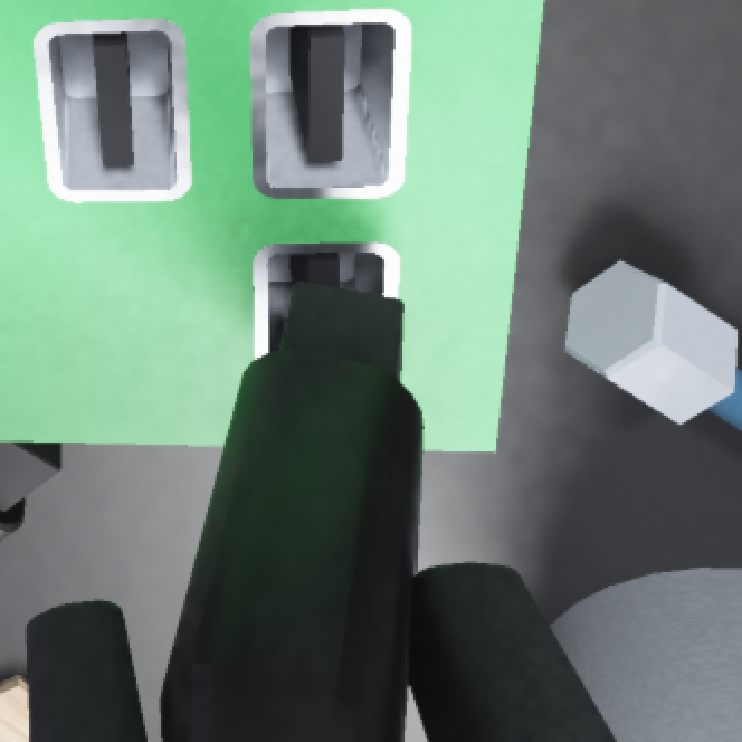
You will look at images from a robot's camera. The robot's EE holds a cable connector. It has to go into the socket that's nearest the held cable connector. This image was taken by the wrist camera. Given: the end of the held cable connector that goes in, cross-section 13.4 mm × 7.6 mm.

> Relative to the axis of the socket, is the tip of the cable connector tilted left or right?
right
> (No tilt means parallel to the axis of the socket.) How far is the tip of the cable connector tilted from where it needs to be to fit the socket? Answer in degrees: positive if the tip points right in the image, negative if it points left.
+14°
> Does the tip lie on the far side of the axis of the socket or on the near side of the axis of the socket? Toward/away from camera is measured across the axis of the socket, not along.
far side
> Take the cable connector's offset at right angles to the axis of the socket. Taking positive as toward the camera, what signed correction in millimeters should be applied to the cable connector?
+1.3 mm
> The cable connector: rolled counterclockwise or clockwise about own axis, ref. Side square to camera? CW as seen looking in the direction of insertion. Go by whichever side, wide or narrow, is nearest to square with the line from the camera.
counterclockwise
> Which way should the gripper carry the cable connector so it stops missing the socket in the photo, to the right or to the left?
It should carry it to the left.
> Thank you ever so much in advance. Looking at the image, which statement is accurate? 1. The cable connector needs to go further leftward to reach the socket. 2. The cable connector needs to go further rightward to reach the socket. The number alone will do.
1
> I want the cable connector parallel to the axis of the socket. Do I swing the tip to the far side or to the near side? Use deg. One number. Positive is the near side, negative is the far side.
+10
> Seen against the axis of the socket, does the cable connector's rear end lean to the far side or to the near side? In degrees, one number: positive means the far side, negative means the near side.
-10
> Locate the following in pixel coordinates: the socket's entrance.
[324, 322]
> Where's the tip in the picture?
[346, 361]
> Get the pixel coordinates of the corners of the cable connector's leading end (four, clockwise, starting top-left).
[294, 278], [404, 296], [399, 444], [293, 421]
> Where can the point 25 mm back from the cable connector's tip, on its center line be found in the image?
[301, 647]
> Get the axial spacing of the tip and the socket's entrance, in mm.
2.8 mm
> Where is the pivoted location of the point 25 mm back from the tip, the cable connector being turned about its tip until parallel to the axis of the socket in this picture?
[421, 705]
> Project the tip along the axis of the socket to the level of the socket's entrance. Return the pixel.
[340, 332]
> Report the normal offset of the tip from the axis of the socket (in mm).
1.6 mm
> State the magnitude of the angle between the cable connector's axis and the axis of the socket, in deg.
17°
